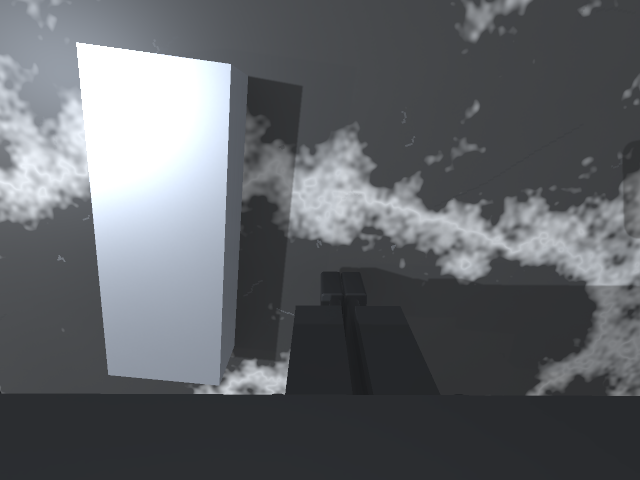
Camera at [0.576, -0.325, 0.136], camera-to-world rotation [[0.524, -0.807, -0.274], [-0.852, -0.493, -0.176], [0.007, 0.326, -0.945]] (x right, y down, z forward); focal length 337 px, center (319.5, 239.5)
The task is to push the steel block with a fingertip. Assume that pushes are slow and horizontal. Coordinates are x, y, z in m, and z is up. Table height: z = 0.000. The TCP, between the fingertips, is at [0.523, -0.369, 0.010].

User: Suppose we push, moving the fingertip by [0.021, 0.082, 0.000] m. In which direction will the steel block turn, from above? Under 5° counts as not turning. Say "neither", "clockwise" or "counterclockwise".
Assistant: counterclockwise

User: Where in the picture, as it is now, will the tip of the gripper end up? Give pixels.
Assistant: [179, 146]
